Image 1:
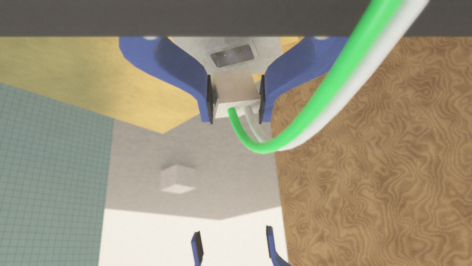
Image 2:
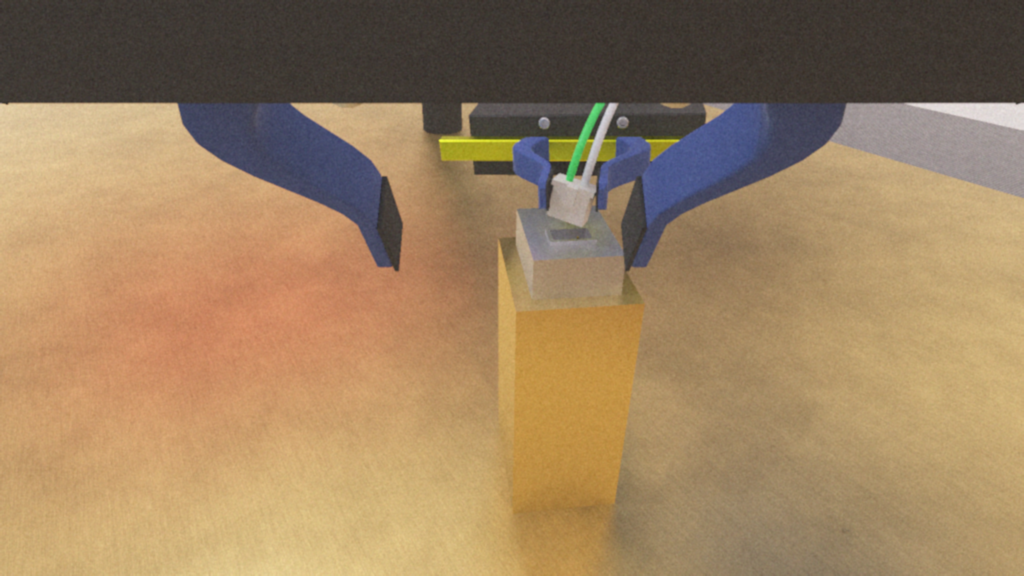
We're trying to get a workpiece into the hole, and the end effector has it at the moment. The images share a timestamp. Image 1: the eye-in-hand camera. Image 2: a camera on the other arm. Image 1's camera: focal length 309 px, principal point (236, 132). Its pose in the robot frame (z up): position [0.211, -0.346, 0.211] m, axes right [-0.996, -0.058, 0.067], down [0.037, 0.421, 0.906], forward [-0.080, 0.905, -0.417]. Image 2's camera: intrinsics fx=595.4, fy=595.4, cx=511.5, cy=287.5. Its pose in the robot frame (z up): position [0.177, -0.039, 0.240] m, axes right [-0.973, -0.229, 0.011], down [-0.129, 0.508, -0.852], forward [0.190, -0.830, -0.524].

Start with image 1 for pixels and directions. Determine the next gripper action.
Tilt the workpiece's rear end 11° to the left and 3° away from the viewer, pivoting on its leading end. Roll it 29° anticlockwise, as seen from its rear end. Shift the workpiece 1.9 mm to the right and 2.1 mm toward the viewer. Then guide it straight in.
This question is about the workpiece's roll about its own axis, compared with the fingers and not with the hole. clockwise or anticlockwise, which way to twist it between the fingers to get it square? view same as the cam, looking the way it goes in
anticlockwise
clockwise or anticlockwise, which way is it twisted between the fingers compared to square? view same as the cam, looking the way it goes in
clockwise
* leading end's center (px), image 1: (229, 77)
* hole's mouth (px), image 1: (232, 56)
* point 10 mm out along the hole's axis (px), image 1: (234, 78)
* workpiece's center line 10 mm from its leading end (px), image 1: (235, 98)
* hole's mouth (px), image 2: (570, 233)
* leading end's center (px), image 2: (566, 217)
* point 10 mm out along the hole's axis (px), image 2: (572, 210)
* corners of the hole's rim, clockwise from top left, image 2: (549, 229), (587, 227), (592, 238), (553, 240)
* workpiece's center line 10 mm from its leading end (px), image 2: (573, 193)
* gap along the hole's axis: 7.8 mm
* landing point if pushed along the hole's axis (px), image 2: (565, 235)
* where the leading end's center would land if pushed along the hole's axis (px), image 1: (227, 60)
